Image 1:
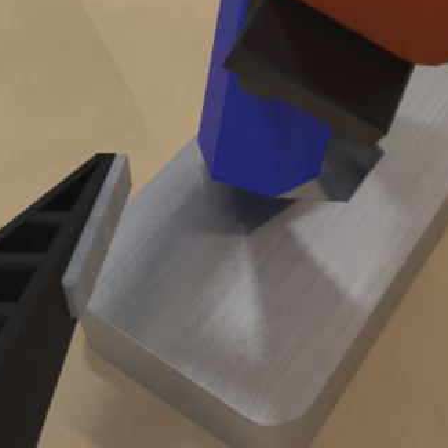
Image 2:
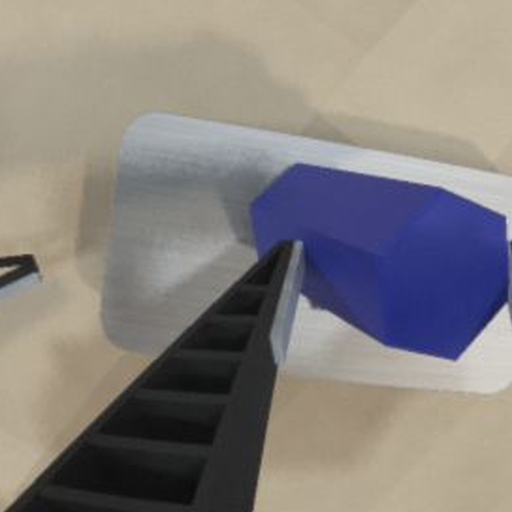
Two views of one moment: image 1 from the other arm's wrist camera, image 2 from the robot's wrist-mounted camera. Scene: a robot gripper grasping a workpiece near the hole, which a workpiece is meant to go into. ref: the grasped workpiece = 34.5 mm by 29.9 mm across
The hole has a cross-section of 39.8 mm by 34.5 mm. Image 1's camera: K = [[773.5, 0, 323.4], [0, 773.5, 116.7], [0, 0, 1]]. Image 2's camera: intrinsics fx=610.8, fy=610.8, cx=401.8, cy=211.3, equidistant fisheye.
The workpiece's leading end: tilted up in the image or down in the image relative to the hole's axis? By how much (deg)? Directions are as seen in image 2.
3° up
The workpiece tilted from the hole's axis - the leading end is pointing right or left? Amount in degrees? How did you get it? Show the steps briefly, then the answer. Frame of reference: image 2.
Leading end at (303, 223)
50 mm back along its center line: (403, 261)
If it were straight, that would be at (321, 255)
The difference has a component of 84.4 px right
At about 4.96 px/mm, that's 84.4 / 4.96 = 17.0 mm
Its rear end leans asin(17.0 / 50) = 20° that way, so its leading end points left
Answer: 20° left
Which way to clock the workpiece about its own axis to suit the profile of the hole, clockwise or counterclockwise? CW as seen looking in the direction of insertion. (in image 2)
counterclockwise
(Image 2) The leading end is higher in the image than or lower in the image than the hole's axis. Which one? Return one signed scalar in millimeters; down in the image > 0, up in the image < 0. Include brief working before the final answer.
Leading end at (303, 223), hole at (355, 254)
Gap along the axis ≈ 7.0 mm
Pushed straight in, it lands at (301, 220)
Its miss has a component of 34.9 px up in the image
Scale that way ≈ 3.43 px/mm
Offset = 34.9 / 3.43 = 10.2 mm
Answer: -10.2
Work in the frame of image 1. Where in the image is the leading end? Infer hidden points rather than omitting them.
(257, 161)
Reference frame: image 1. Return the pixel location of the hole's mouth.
(312, 148)
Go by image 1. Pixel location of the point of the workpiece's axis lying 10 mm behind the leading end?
(263, 130)
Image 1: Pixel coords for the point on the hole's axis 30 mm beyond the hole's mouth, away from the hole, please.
(317, 75)
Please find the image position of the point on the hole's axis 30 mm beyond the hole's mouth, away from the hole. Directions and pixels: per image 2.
(374, 274)
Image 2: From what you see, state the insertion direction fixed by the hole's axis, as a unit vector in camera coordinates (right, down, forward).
[-0.23, -0.10, 0.97]
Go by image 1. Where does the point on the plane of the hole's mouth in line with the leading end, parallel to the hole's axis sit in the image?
(257, 177)
